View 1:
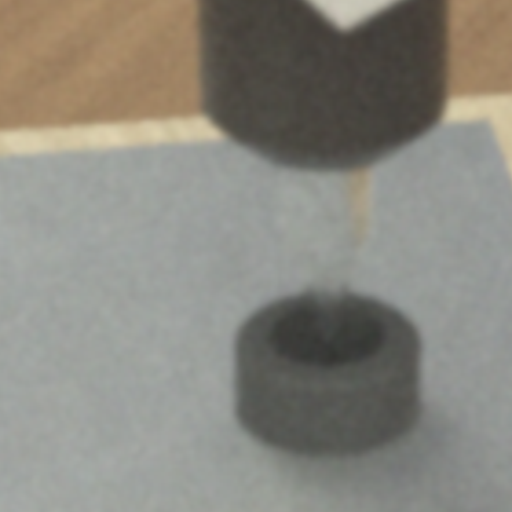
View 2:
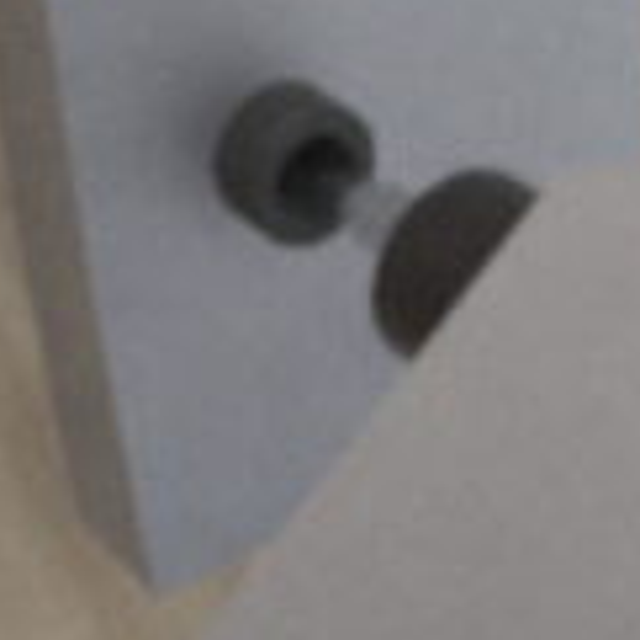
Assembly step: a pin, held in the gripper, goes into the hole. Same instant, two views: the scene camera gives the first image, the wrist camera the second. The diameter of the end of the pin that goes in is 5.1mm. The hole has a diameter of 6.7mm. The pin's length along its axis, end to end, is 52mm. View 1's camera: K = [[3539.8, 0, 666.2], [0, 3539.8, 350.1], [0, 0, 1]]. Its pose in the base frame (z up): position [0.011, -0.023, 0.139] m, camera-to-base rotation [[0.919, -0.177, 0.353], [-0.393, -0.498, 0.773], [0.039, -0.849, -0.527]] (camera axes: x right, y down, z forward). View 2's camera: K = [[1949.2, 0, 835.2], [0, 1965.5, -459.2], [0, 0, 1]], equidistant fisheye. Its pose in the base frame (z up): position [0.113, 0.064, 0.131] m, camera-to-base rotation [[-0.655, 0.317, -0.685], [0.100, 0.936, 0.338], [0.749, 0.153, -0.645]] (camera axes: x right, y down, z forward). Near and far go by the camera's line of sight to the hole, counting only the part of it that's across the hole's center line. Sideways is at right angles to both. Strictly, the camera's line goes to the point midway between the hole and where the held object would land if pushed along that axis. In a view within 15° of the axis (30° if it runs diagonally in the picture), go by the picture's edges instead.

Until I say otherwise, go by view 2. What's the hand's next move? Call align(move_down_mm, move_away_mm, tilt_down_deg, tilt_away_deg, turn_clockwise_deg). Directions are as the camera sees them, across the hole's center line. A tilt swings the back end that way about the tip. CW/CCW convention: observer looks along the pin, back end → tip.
align(0.3, 0.3, 0, 0, 0)
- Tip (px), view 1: x=327, y=337
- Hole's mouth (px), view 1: x=327, y=335
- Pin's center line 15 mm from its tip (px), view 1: x=324, y=104
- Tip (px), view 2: x=317, y=173
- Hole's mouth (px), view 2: x=316, y=179
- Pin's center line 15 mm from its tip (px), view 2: x=455, y=265
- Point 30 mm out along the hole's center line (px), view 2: x=617, y=374
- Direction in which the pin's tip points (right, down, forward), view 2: [-0.75, -0.15, 0.64]
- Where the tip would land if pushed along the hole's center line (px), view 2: x=316, y=173
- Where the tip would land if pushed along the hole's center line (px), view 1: x=327, y=339
